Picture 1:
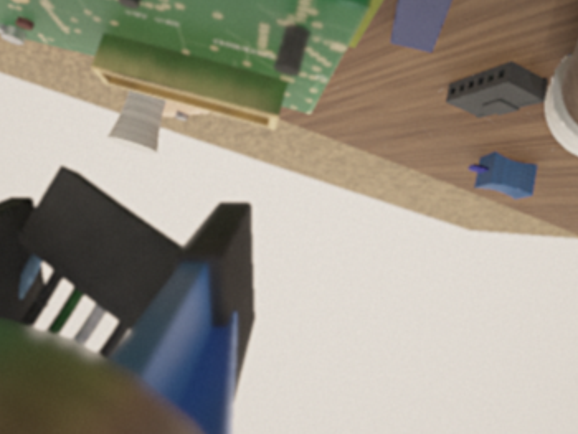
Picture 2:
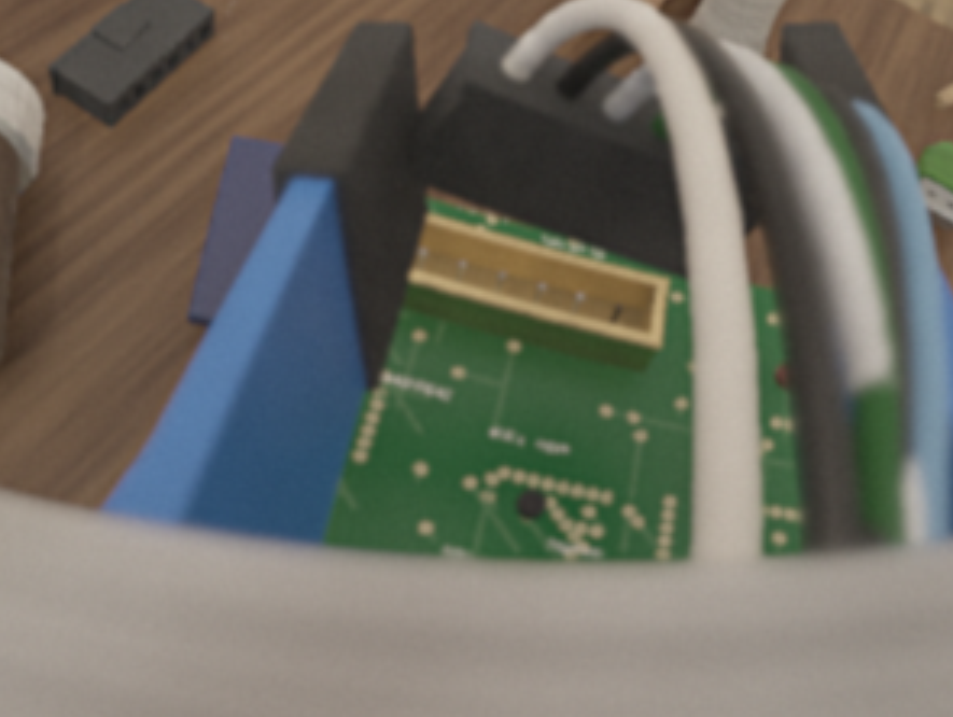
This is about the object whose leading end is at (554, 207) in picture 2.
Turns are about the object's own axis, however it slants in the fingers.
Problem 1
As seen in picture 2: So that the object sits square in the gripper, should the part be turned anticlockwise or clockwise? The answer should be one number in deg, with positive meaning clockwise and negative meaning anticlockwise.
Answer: -0.4
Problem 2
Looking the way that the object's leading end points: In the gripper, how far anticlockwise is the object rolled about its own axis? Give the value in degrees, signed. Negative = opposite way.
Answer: -0.4
